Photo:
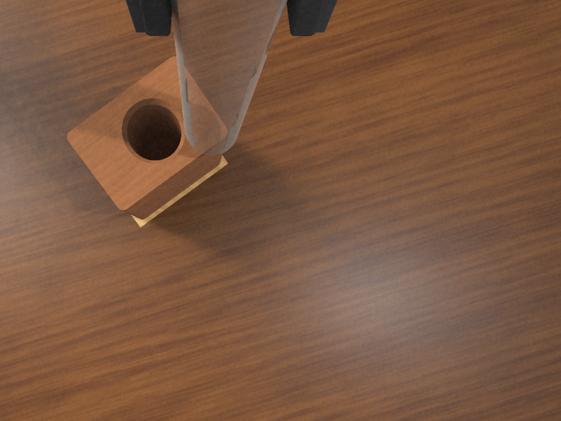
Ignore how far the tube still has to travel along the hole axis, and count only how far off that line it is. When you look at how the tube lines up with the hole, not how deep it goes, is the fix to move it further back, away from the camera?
Yes
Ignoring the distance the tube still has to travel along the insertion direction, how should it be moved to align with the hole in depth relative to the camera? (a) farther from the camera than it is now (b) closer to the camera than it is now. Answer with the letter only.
a
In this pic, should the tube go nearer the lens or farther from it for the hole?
Farther
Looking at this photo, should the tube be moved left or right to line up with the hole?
It should be moved left.
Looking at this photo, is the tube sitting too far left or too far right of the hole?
It's sitting too far right.
